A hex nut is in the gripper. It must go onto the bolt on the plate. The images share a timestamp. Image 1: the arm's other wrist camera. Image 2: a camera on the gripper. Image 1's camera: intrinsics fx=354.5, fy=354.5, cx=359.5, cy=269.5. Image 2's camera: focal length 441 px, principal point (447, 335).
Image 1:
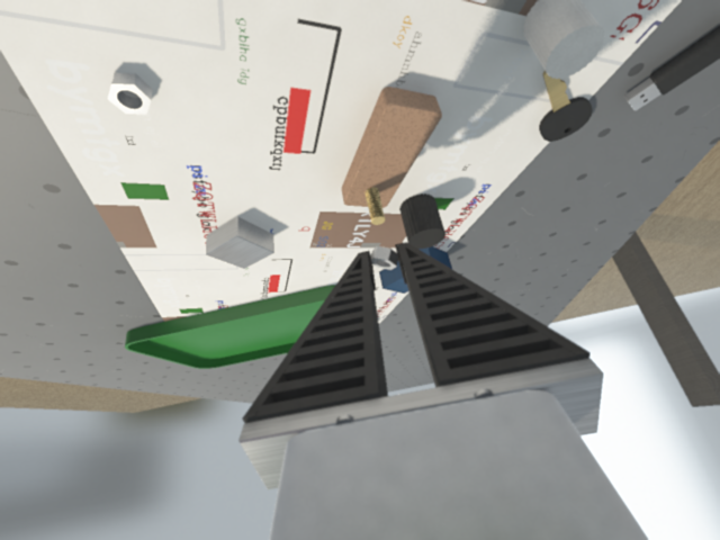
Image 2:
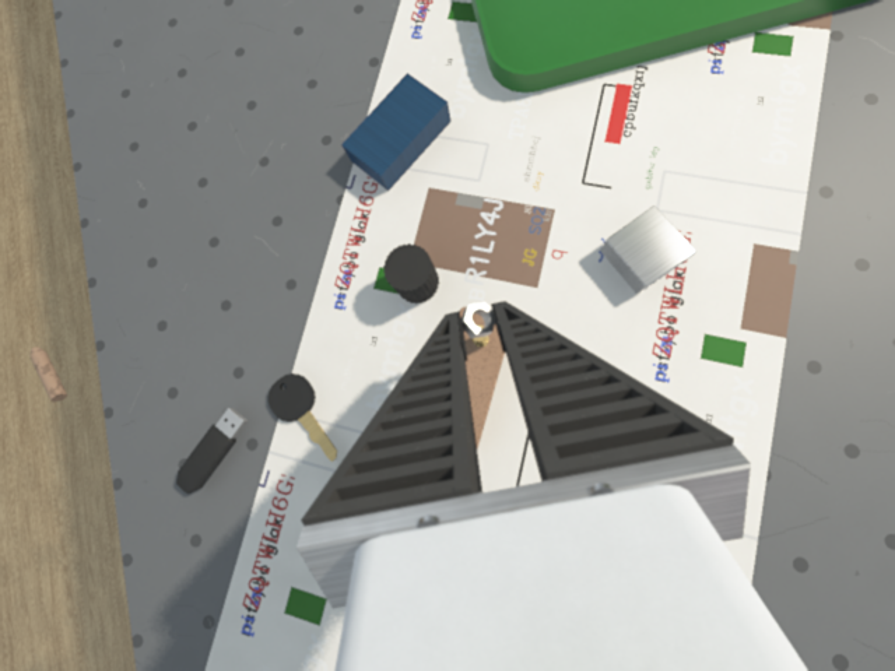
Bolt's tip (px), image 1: (378, 221)
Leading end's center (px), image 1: (385, 252)
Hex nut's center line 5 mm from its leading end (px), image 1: (383, 260)
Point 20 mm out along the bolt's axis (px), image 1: (385, 252)
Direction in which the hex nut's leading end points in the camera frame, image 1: [0.26, -0.91, 0.32]
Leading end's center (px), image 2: (475, 323)
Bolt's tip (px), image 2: (479, 333)
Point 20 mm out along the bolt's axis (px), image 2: (476, 325)
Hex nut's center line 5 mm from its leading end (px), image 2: (479, 319)
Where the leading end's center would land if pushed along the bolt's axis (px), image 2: (477, 331)
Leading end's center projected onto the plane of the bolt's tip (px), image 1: (379, 221)

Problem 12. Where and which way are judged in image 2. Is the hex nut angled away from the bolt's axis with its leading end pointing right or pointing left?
Left

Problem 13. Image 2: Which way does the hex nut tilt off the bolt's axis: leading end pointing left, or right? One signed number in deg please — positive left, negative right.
24

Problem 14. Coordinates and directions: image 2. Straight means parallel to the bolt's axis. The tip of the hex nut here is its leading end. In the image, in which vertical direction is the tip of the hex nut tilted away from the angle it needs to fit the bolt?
Down

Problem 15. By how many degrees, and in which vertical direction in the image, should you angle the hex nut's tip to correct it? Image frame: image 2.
7° up
